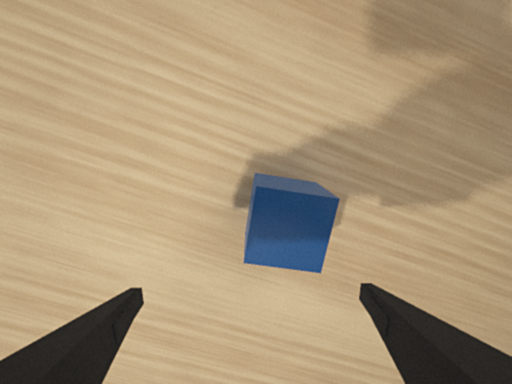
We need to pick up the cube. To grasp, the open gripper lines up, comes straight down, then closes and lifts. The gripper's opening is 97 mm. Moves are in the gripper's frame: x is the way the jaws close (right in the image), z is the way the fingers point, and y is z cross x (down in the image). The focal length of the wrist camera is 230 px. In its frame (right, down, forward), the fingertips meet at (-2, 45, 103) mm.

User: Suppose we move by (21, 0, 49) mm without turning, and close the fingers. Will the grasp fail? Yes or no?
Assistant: No

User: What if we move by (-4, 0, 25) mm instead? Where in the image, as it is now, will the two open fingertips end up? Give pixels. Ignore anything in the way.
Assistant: (156, 264) and (331, 261)

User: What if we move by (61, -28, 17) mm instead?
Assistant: (277, 219) and (471, 217)
